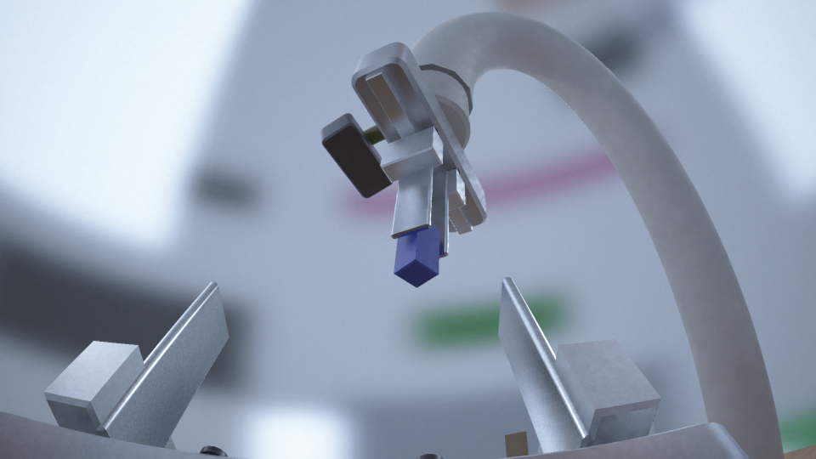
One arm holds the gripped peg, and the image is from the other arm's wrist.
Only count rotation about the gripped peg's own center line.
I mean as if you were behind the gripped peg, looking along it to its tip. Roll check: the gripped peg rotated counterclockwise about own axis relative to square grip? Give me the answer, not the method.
no
